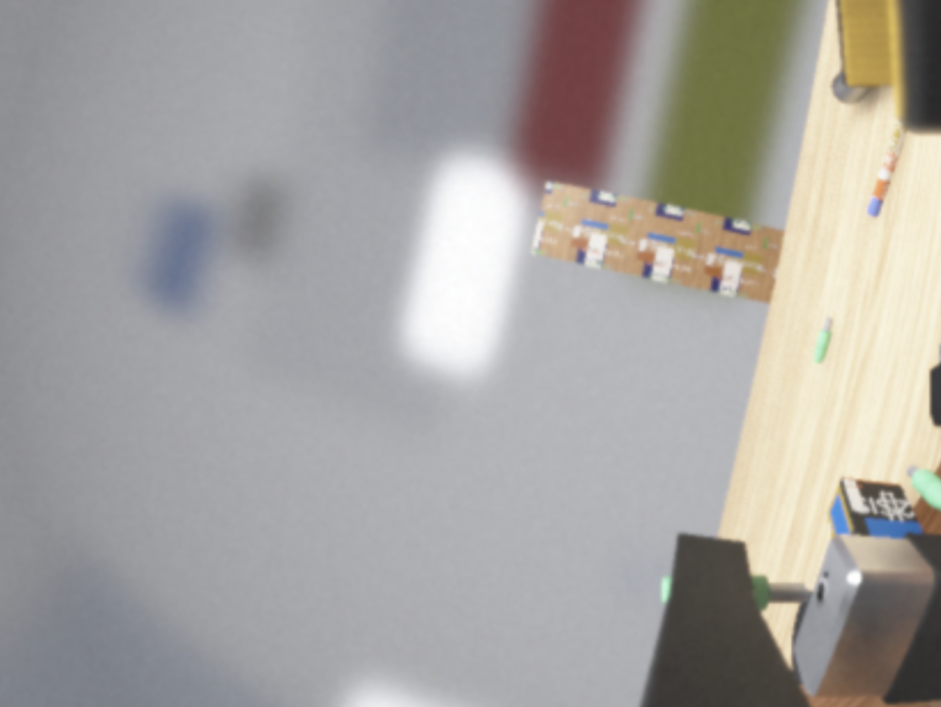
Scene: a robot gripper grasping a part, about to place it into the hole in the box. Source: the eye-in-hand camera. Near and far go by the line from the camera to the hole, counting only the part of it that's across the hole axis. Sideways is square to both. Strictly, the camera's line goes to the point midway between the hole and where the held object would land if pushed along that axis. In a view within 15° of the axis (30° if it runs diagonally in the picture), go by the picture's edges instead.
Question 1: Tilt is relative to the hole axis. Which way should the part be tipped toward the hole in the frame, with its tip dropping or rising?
dropping

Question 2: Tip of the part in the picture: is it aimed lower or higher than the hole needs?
higher

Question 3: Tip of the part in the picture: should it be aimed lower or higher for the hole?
lower

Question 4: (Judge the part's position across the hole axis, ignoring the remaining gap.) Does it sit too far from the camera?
No.
